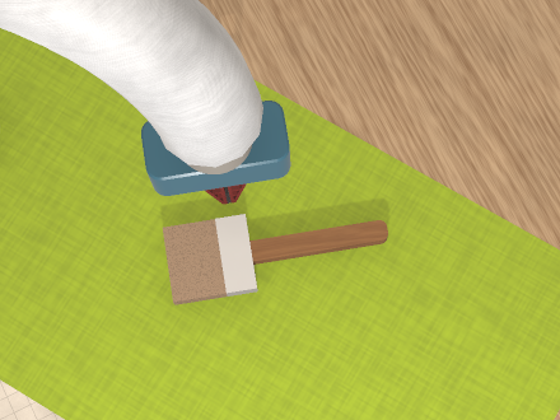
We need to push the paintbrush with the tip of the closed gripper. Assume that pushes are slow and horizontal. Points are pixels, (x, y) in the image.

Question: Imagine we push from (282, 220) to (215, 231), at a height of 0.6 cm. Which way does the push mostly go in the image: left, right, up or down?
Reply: left

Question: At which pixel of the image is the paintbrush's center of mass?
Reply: (248, 253)

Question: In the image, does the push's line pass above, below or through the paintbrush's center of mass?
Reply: Above it

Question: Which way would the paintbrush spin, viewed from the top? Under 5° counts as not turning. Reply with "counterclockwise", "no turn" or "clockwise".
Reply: counterclockwise
